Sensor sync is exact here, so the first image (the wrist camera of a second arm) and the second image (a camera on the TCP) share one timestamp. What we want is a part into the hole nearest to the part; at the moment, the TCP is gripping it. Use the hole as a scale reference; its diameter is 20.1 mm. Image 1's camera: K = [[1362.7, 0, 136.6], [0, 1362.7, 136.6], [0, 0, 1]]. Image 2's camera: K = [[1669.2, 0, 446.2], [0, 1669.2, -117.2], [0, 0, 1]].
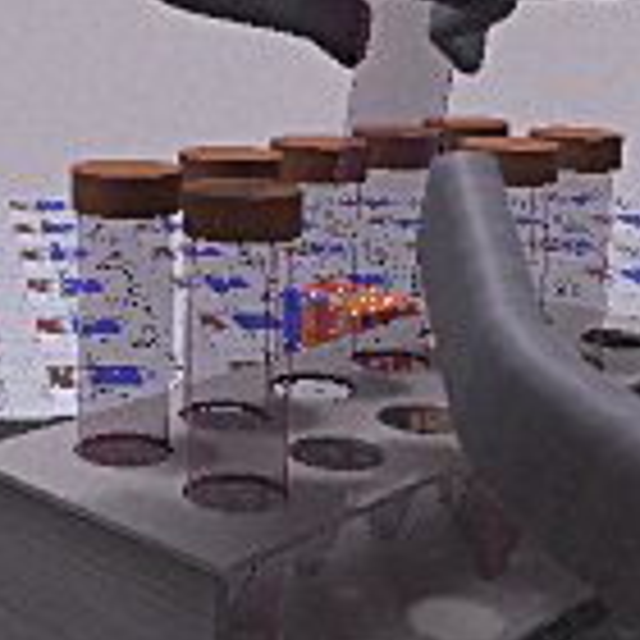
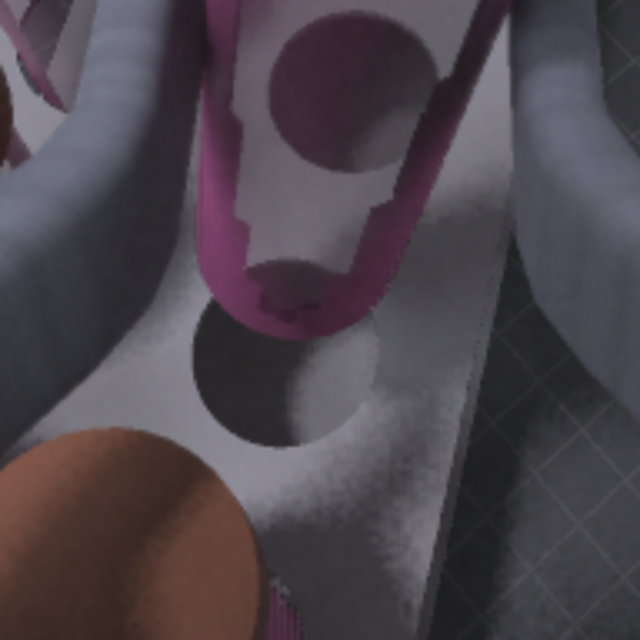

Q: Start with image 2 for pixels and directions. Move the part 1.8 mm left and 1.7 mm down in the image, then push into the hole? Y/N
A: No. Swing the part's top 8° left, pivoting on its tip. Then make that move, and guide it straight in.
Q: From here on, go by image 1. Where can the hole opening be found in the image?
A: (337, 452)
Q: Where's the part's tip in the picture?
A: (352, 358)
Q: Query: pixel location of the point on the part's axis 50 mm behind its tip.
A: (395, 115)
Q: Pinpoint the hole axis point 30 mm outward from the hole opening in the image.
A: (341, 308)
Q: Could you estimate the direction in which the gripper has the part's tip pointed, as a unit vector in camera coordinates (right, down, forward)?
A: [-0.14, 0.97, 0.20]
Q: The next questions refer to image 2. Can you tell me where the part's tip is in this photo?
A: (287, 286)
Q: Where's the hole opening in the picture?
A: (285, 350)
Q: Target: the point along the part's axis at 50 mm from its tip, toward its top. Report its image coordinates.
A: (331, 95)
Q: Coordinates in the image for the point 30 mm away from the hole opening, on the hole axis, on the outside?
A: (257, 273)
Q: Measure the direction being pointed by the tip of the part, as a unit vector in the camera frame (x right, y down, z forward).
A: [-0.14, 0.48, 0.87]
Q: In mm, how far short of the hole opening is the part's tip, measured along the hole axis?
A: 19.6 mm
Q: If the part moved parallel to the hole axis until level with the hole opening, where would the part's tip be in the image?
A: (303, 334)
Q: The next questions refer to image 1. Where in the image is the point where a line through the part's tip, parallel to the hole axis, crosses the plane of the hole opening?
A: (348, 452)
